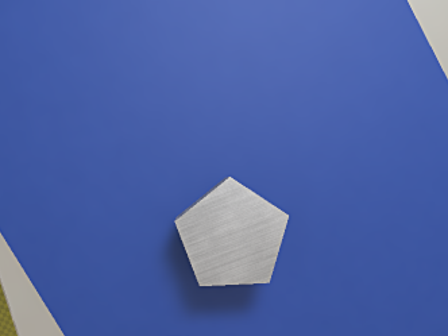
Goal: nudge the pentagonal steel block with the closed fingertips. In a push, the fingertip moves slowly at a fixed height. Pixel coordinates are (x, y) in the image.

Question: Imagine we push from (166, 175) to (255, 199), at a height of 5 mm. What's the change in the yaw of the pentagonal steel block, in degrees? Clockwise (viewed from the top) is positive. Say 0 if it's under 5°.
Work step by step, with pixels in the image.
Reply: In the image, it goes mostly right.
The center of mass is at (229, 233).
The push's line passes above the center of mass.
Pushing right, above the center of mass, turns it clockwise.
Answer: 36
